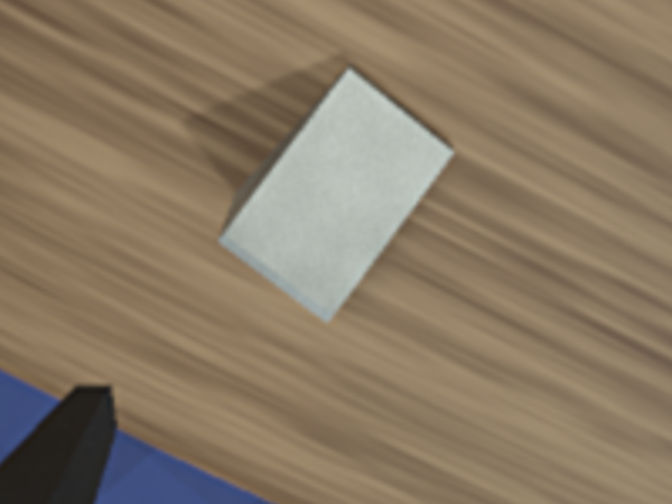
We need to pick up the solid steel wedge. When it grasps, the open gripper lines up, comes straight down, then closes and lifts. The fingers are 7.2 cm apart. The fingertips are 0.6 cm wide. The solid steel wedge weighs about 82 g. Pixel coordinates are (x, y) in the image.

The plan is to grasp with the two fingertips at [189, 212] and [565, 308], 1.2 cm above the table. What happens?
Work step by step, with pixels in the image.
Way in: clear.
The fingers overlap it by 0.8 cm from their tips.
Width at the pads: 2.6 cm
Once gripped, the pads press on it about 5° from head-on.
Weight: about 82 g
Center of mass: [324, 202], 0.9 cm horizontally from the middle of where it's gripped
The pads can hold that.
Answer: It's held firmly, and lifts cleanly.
